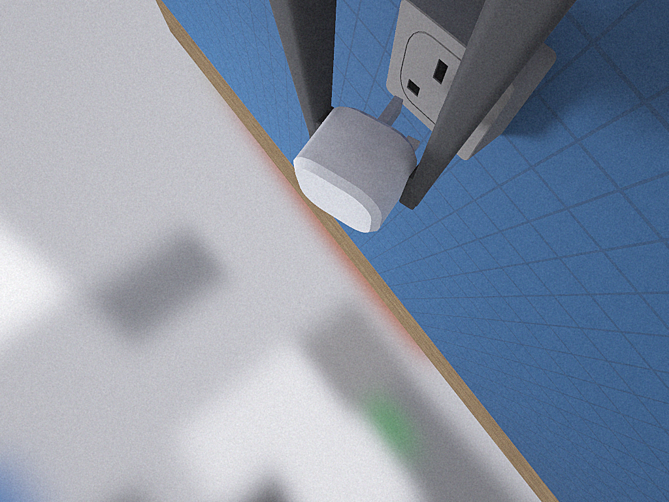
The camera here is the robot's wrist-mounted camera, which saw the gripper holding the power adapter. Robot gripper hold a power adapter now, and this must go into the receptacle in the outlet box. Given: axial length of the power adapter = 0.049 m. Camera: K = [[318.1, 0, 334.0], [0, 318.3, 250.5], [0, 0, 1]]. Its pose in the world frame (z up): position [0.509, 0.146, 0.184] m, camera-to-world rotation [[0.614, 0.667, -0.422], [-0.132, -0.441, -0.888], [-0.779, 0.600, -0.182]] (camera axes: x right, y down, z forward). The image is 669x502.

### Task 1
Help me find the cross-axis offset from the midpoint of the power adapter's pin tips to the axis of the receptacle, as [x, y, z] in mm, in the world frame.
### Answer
[0.3, 1.5, 0.0]
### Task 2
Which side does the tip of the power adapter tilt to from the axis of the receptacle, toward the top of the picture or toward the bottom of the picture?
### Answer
Up
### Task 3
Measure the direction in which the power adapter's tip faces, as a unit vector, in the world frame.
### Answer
[-0.27, 0.12, -0.95]
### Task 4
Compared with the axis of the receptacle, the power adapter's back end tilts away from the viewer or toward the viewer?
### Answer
Toward
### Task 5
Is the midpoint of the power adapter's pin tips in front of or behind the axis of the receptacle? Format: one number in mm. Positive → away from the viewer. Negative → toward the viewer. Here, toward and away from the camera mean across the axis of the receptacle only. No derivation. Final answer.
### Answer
1.3
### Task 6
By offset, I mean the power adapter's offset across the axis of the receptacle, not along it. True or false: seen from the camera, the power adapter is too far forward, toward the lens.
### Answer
False
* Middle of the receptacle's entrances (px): (435, 86)
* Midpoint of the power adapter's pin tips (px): (395, 115)
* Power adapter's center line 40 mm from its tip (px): (345, 186)
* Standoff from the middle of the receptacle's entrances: 23.1 mm
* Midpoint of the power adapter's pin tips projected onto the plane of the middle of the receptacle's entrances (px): (434, 88)
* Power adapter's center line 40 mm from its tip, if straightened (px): (324, 166)
